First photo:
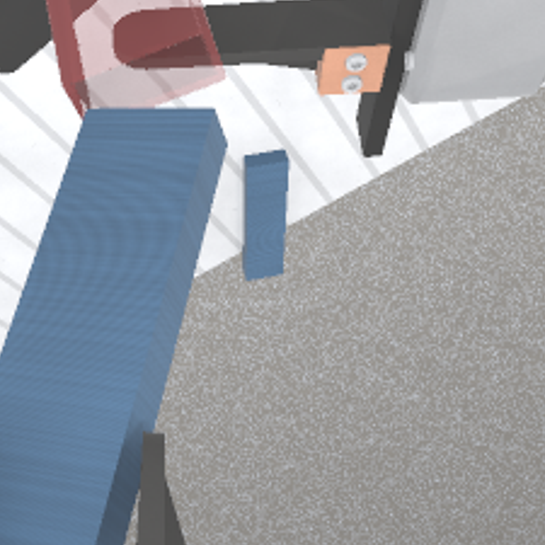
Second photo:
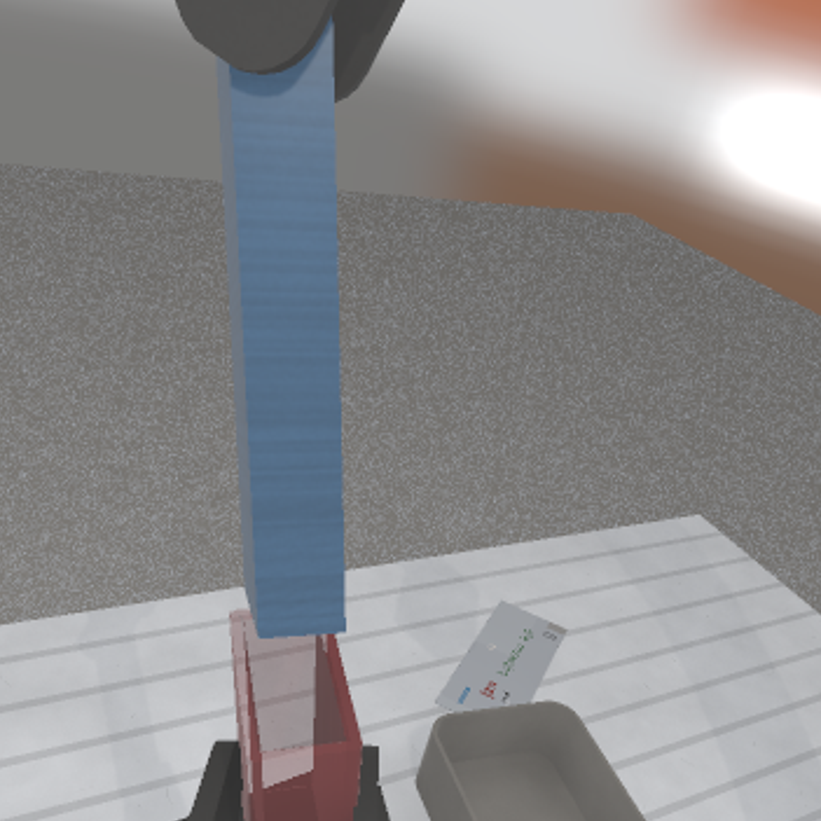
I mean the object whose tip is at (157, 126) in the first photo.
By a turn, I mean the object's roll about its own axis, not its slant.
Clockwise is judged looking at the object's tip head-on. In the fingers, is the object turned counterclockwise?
No

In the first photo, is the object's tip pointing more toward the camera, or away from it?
Away

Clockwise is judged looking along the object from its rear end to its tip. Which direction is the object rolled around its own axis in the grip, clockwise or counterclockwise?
Counterclockwise

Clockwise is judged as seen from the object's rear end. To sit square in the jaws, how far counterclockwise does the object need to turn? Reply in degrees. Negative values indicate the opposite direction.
-20
